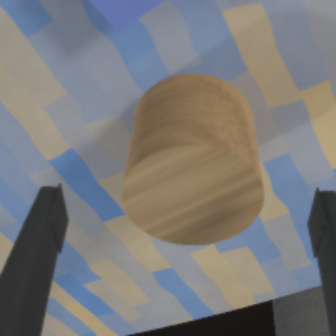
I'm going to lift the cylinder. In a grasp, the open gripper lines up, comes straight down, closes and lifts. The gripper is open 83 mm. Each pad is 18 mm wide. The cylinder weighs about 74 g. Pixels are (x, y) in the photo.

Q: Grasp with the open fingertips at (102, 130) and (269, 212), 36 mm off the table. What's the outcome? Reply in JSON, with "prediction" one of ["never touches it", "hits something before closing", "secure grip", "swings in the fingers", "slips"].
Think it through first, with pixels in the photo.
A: Way in: clear.
The fingers overlap it by 13 mm from their tips.
Width at the pads: 55 mm
Once gripped, the pads press on it head-on.
Weight: about 74 g
Center of mass: (193, 159), 1 mm horizontally from the middle of where it's gripped
The pads can hold that.
Answer: {"prediction": "secure grip"}
